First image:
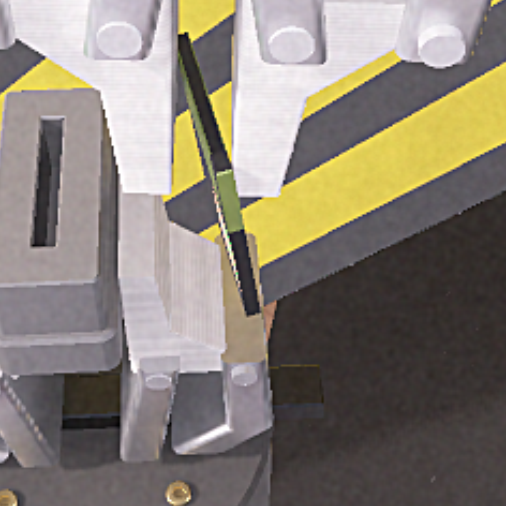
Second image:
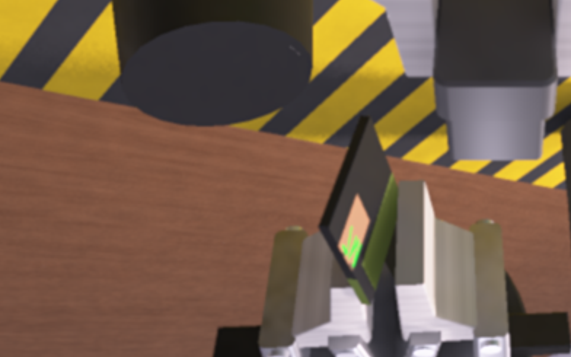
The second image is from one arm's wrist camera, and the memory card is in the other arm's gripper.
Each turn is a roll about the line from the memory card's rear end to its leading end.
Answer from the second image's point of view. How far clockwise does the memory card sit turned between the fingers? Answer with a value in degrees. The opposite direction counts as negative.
+15
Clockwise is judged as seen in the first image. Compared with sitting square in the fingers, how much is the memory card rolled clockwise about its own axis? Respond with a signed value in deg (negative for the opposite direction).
-15
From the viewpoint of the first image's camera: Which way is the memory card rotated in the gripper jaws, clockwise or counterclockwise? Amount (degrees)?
counterclockwise, 15°
